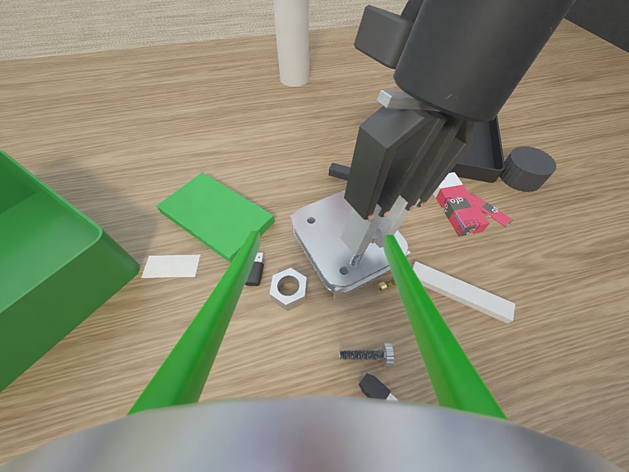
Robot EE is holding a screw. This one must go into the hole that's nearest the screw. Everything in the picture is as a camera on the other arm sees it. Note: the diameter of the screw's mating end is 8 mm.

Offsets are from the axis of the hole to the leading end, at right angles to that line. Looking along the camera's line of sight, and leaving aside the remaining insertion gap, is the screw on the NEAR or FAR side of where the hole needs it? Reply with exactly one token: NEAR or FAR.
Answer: FAR
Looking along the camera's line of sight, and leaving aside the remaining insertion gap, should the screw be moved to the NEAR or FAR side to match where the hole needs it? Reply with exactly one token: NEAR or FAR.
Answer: NEAR
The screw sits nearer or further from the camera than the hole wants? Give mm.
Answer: Further, 8.2 mm.
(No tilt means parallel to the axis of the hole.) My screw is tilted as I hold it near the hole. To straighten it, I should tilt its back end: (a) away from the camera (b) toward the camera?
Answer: b
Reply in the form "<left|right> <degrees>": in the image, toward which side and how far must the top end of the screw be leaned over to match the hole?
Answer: left 13
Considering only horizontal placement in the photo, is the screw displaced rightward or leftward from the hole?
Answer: It's displaced rightward.
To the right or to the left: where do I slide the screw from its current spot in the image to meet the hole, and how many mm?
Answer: To the left, 7.4 mm
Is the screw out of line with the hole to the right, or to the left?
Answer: right
